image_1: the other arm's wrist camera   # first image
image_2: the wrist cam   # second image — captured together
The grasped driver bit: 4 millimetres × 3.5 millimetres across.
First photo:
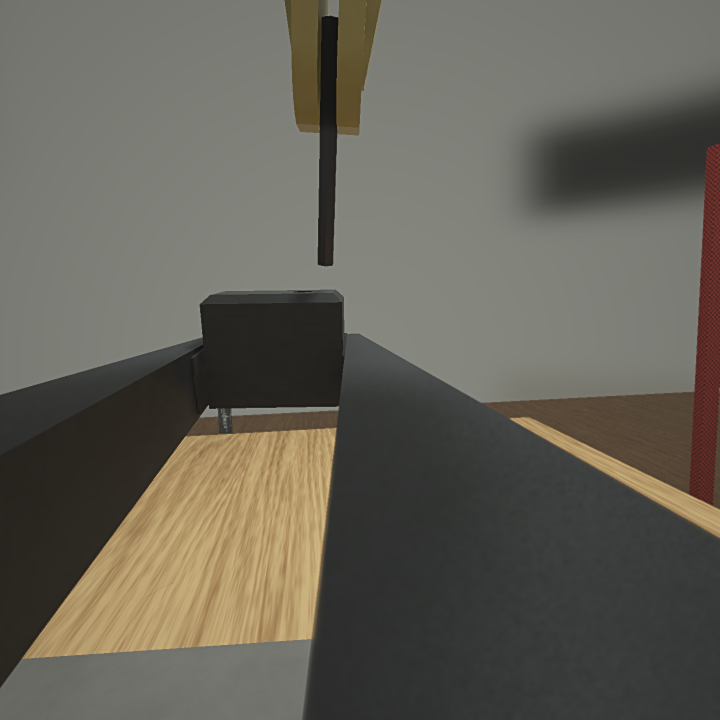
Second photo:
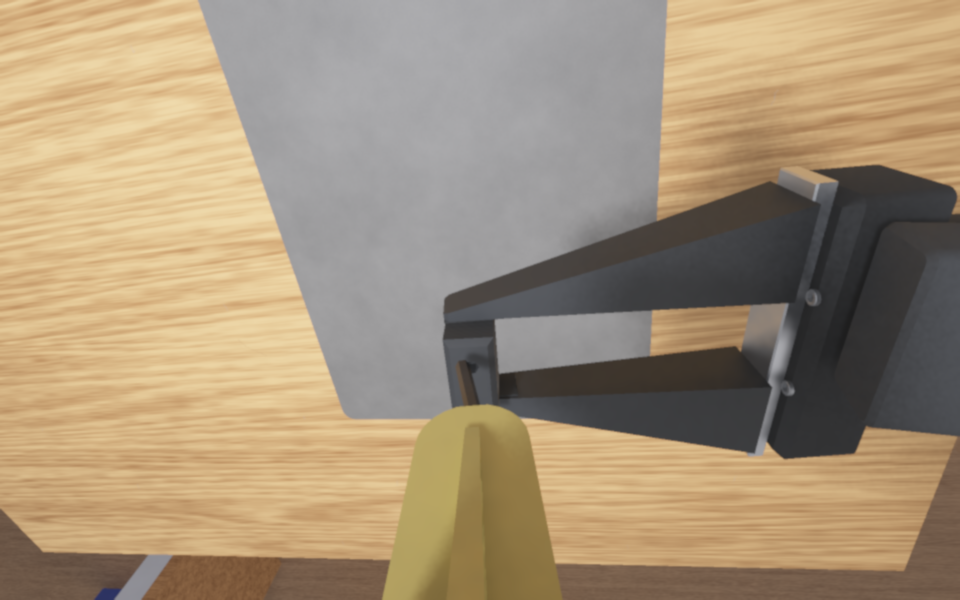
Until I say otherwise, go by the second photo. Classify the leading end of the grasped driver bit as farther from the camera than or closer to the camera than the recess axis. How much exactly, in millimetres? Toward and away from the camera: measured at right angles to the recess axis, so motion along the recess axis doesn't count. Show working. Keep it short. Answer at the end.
The second photo: tip at (462, 365), recess at (470, 367)
The first photo: tip at (325, 264), recess at (302, 291)
Let g be the gap along the axis, d the offset away from the second photo's camera, and s the offset to the right in the second photo
s ≈ -2.5 mm
In the second photo it looks -0.5 mm out along the axis: 0.6 g + 0.8 d + 0.01 s = -0.5
In the first photo it looks 5.9 mm out along the axis: 1.0 g + 0.02 d - 0.06 s = 5.9
Solving: g = 5.8 mm, d = -5.0 mm
=> 5.0 mm closer

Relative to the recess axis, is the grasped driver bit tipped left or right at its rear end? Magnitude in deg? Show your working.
Tip at (462, 365)
10 mm back along its center line: (467, 384)
If it were straight, that would be at (460, 387)
The difference has a component of 6.6 px right
At about 3.77 px/mm, that's 6.6 / 3.77 = 1.8 mm
Its rear end leans asin(1.8 / 10) = 10° that way, so its tip points left
=> 10 degrees right

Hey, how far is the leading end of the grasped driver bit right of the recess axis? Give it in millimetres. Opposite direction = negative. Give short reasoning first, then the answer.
Tip at (462, 365), recess at (470, 367)
Gap along the axis ≈ 5.9 mm
Pushed straight in, it lands at (463, 353)
Its miss has a component of 8.5 px left
Scale that way ≈ 3.37 px/mm
Offset = 8.5 / 3.37 = 2.5 mm
=> -2.5

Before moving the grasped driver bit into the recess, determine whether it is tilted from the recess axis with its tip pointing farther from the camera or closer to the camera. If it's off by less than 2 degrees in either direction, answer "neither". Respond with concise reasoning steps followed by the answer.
Tip at (462, 365)
10 mm back along its center line: (467, 384)
If it were straight, that would be at (460, 387)
The difference has a component of 2.9 px closer to the camera
At about 2.98 px/mm, that's 2.9 / 2.98 = 1.0 mm
Its rear end leans asin(1.0 / 10) = 6° that way, so its tip points farther from the camera
=> Farther

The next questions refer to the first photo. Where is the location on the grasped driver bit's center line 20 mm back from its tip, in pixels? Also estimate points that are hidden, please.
(327, 170)

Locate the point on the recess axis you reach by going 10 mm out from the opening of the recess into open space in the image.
(300, 246)

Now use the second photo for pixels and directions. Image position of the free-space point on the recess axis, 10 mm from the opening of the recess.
(469, 389)

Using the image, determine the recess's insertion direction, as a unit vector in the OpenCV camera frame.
[0.02, -0.48, 0.88]

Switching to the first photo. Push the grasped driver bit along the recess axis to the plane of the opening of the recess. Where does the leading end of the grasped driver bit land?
(326, 290)

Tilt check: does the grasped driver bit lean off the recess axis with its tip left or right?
Left

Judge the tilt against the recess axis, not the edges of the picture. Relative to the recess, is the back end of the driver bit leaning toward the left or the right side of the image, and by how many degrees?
Toward the right side, 3 degrees

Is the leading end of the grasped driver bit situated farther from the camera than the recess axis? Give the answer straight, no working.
Yes

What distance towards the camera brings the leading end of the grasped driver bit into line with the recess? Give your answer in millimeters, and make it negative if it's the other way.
1.2
